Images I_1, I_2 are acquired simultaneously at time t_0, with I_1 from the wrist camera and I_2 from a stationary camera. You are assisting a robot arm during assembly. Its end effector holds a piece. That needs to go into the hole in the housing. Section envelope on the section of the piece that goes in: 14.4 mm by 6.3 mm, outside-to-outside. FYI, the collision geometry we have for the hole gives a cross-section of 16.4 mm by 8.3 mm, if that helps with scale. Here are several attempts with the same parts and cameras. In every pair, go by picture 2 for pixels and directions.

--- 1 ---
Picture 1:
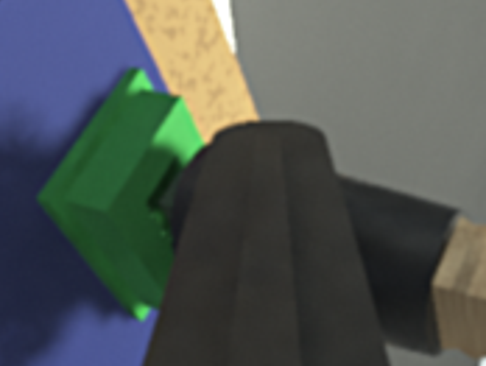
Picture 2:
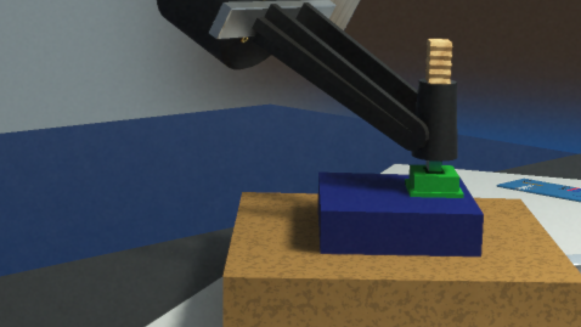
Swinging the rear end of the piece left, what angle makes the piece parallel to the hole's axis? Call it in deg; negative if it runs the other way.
0.0
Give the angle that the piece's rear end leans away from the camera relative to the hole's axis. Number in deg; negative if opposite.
0.0
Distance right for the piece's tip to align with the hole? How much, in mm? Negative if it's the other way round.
0.2
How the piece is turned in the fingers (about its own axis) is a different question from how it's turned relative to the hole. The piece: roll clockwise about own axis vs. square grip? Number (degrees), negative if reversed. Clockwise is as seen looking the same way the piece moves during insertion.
-30.2

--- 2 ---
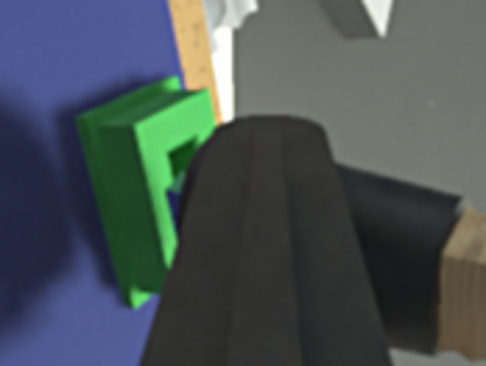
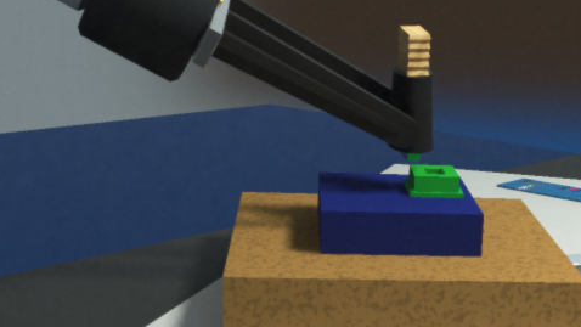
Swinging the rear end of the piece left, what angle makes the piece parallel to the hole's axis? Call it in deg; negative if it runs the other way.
0.3
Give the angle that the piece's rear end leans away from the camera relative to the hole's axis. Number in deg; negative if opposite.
-9.6
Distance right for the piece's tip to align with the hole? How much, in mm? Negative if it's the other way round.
12.3
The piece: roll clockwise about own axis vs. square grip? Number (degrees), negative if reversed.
-12.1

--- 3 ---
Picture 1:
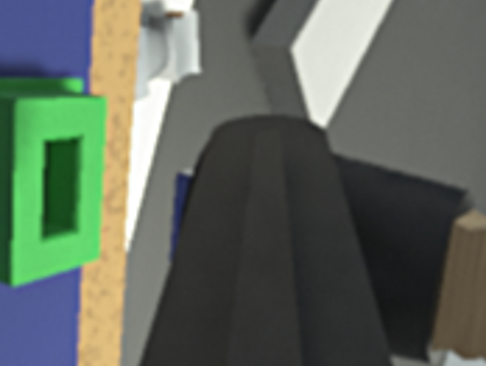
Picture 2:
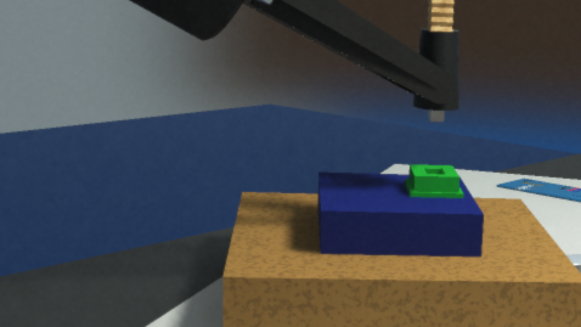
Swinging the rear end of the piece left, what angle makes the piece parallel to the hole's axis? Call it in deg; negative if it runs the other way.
0.0
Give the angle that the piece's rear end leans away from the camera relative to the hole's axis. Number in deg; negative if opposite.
0.0
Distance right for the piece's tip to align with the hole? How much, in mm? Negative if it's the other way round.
0.3
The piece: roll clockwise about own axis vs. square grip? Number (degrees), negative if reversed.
14.2

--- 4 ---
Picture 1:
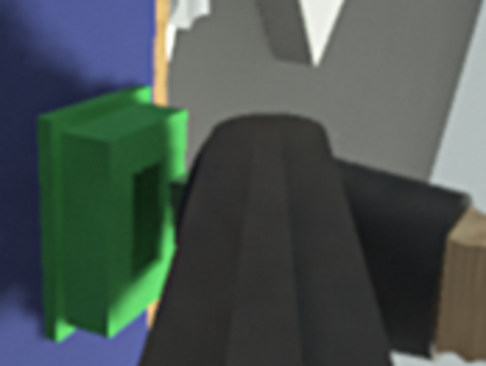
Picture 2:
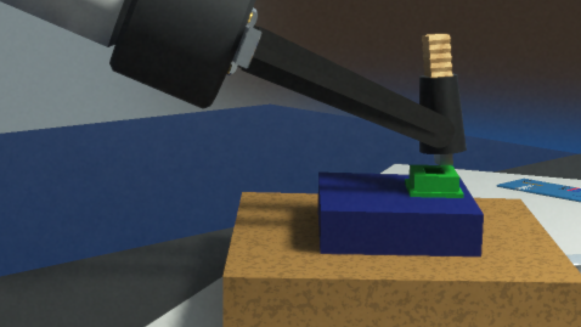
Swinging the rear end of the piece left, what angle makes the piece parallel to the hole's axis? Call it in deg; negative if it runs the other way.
-6.4
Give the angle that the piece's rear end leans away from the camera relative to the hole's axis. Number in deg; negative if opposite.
2.3
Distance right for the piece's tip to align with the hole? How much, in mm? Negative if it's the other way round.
-4.6
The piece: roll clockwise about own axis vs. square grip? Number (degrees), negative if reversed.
0.0
